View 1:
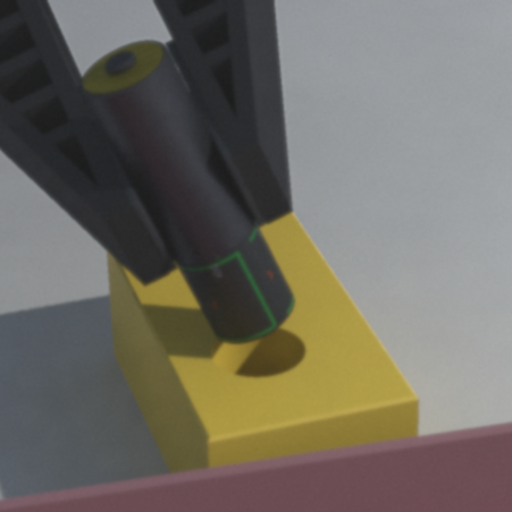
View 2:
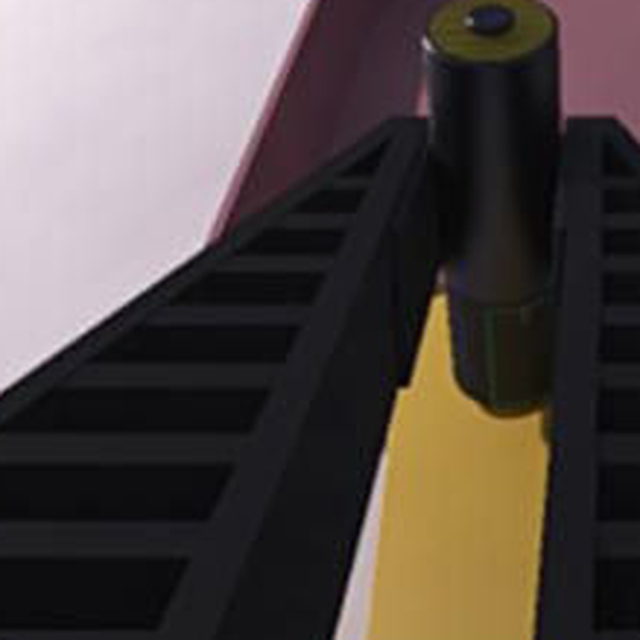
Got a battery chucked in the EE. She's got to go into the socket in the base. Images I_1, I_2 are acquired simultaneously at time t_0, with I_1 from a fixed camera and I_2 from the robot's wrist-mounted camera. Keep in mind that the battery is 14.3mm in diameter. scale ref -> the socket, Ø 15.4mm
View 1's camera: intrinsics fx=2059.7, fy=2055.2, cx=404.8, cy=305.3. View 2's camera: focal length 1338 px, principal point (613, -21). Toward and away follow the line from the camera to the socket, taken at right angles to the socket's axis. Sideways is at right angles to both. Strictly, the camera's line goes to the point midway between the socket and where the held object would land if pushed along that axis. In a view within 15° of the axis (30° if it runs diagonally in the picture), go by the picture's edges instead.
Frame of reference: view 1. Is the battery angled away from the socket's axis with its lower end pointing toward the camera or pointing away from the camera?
away

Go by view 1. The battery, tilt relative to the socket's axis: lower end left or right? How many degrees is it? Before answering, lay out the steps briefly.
Lower end at (255, 316)
50 mm back along its center line: (122, 66)
If it were straight, that would be at (247, 33)
The difference has a component of 126.1 px left
At about 6.77 px/mm, that's 126.1 / 6.77 = 18.6 mm
Its rear end leans asin(18.6 / 50) = 22° that way, so its lower end points right
Final answer: right, 22°

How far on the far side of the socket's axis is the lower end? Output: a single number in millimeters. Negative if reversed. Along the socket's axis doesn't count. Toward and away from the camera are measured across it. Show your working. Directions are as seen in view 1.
View 1: lower end at (255, 316), socket at (258, 351)
View 2: lower end at (510, 365), socket at (529, 369)
Let g be the gap along the axis, d the offset away from view 1's camera, and s the offset to the right in view 1
s ≈ -0.4 mm
In view 1 it looks 5.7 mm out along the axis: 0.83 g + 0.55 d = 5.7
In view 2 it looks 1.7 mm out along the axis: 0.77 g - 0.5 d + 0.4 s = 1.7
Solving: g = 4.6 mm, d = 3.4 mm
Final answer: 3.4
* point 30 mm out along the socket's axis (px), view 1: (254, 188)
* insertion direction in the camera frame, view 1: [-0.02, 0.85, 0.53]
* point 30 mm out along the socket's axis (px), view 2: (425, 196)
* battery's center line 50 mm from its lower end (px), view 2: (490, 25)
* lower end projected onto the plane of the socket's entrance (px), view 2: (525, 390)
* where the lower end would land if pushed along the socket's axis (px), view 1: (255, 339)

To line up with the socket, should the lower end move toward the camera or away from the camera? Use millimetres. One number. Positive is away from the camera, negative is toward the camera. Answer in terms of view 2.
2.8

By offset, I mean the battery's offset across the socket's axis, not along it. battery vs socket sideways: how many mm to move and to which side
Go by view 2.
1.8 mm, right
